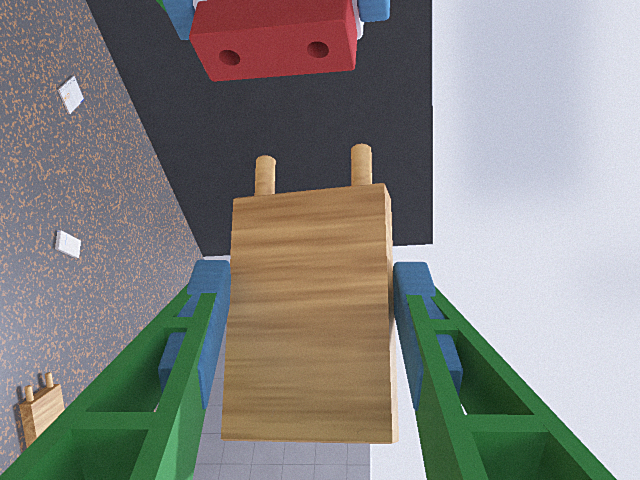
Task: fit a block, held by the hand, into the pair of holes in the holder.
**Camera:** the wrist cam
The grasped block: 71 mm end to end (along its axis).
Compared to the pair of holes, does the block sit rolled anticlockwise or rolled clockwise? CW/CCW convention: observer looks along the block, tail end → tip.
Anticlockwise
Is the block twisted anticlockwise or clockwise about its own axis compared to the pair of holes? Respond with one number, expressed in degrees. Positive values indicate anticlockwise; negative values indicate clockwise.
4
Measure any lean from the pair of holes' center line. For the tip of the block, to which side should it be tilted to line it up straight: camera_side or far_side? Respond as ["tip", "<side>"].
["tip", "far_side"]
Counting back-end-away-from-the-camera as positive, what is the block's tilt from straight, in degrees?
8 degrees
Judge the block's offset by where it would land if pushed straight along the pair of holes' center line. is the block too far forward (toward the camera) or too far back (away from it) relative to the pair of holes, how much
too far back, 1.3 mm
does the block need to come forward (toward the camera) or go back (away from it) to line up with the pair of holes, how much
forward, 1.3 mm
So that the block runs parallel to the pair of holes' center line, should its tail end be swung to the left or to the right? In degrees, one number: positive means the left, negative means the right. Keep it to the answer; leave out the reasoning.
6
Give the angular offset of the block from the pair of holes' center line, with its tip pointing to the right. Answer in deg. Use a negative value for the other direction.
-6
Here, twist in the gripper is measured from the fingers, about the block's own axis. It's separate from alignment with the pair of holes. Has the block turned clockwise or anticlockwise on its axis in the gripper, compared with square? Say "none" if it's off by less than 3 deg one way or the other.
Anticlockwise
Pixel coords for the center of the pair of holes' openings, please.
(272, 53)
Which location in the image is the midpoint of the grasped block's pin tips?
(312, 153)
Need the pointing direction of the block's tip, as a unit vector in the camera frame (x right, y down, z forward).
[0.01, -0.96, 0.29]
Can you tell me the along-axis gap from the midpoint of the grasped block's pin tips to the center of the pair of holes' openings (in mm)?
30.5
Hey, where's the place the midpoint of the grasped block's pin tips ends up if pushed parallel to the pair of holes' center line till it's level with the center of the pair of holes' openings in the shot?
(321, 65)
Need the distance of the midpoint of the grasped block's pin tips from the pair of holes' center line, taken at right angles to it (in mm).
14.2
